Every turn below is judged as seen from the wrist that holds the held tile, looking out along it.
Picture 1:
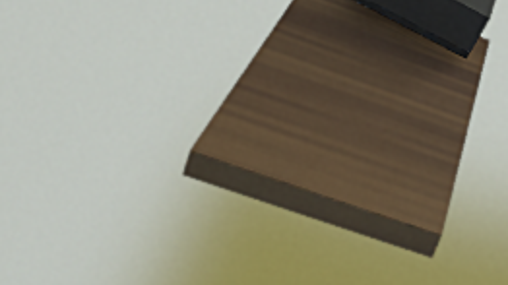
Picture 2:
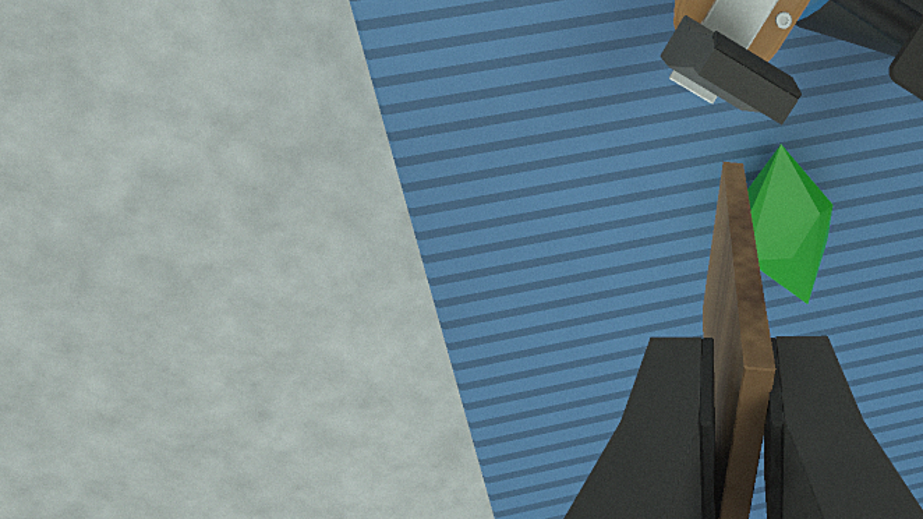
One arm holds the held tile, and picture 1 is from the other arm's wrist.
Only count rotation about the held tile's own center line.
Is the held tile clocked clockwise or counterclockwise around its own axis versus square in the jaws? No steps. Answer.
clockwise
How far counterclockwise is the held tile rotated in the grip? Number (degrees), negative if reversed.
-8
